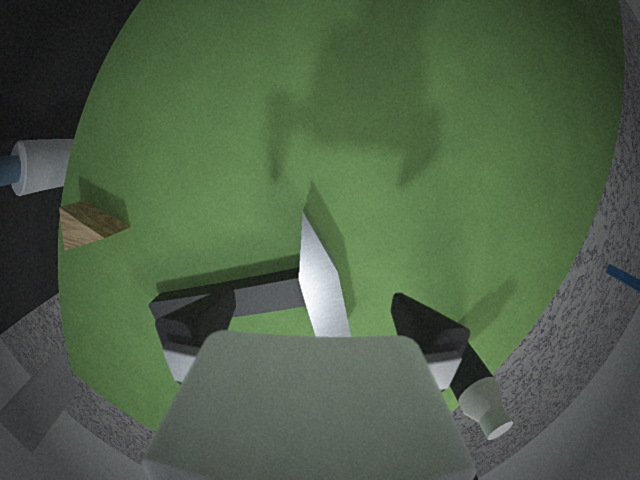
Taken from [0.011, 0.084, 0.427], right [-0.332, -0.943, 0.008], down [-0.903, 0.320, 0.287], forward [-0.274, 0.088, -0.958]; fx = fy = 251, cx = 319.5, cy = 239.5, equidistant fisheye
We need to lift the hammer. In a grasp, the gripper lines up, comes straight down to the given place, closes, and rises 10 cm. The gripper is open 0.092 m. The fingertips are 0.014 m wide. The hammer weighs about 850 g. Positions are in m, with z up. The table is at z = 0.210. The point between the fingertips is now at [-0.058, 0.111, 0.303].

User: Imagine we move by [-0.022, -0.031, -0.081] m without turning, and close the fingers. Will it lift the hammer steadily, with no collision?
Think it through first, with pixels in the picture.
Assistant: Open fingertips: [304, 263] and [404, 265]
Their height above the table: 0.012 m
Way in: a finger hits the hammer at [300, 265].
Answer: No

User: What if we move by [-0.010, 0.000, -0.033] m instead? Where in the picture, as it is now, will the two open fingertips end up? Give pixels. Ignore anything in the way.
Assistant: [254, 286] and [382, 290]

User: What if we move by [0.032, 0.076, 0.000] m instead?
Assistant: [129, 282] and [250, 295]

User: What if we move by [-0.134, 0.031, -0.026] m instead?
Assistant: [283, 404] and [378, 403]

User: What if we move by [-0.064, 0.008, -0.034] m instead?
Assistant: [275, 343] and [387, 344]

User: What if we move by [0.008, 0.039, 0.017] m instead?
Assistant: [168, 315] and [325, 329]

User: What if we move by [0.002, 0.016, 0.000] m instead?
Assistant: [212, 300] and [365, 308]

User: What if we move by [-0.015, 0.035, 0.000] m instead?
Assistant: [202, 328] and [342, 338]

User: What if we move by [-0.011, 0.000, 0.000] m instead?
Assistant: [243, 312] and [394, 316]
